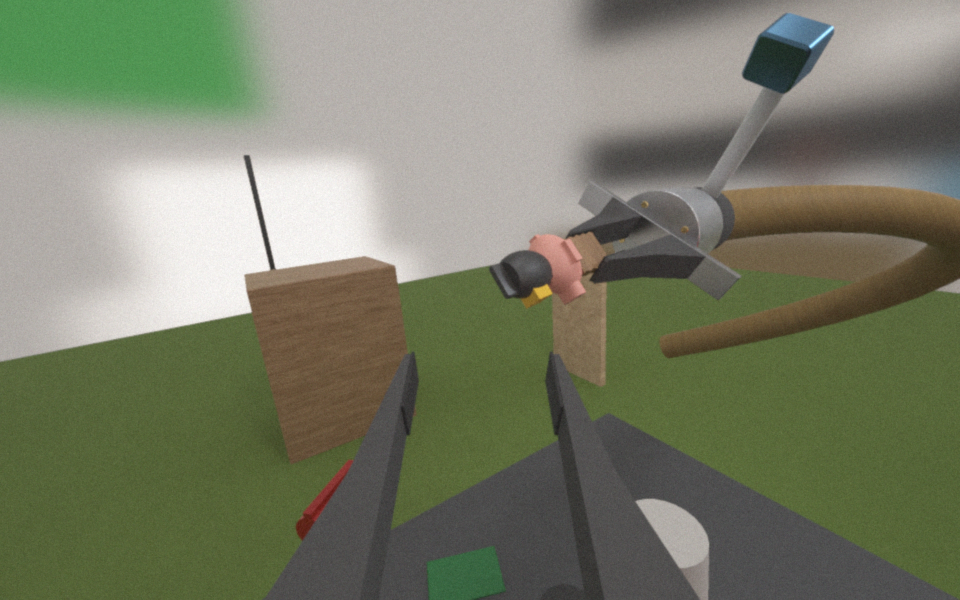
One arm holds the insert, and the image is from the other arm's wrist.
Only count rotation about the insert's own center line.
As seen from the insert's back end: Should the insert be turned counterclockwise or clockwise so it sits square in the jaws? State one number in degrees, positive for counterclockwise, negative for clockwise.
-21
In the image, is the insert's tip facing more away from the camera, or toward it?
toward
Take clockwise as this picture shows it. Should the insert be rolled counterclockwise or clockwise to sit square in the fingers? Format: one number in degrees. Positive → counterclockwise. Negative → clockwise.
+21
